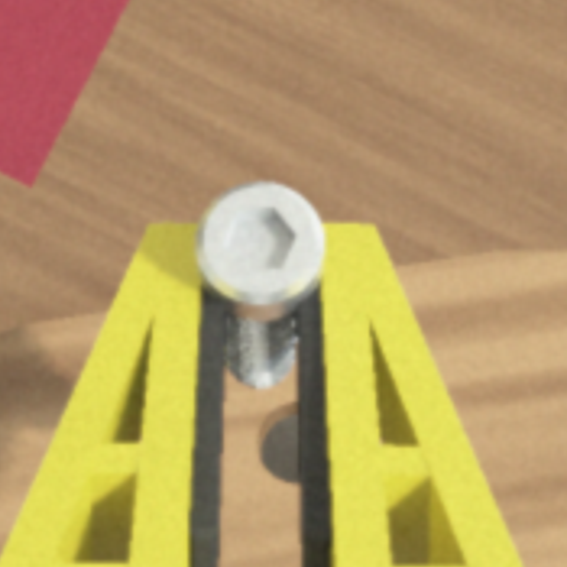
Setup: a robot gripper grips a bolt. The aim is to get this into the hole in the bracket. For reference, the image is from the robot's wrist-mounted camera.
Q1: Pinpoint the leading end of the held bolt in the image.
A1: (259, 354)

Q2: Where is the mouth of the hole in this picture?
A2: (297, 442)

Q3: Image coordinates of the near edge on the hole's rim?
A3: (308, 482)

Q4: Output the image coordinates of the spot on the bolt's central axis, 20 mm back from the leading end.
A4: (259, 254)

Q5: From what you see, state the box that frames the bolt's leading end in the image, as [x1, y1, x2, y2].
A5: [224, 320, 294, 389]

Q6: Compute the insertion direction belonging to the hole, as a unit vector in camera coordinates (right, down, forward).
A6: [0.10, 0.50, 0.86]

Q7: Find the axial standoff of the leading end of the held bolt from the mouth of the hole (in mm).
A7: 23 mm

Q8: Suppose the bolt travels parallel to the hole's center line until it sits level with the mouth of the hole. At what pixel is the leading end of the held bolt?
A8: (285, 443)

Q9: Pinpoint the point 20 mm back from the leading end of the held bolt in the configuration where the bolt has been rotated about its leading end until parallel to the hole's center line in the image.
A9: (231, 255)

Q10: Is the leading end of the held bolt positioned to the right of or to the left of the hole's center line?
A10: left

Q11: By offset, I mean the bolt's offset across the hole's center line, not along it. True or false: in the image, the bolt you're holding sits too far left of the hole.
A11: True

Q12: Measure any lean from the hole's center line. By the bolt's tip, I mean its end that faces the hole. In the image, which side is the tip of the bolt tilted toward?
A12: Left

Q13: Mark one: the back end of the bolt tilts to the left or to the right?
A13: right
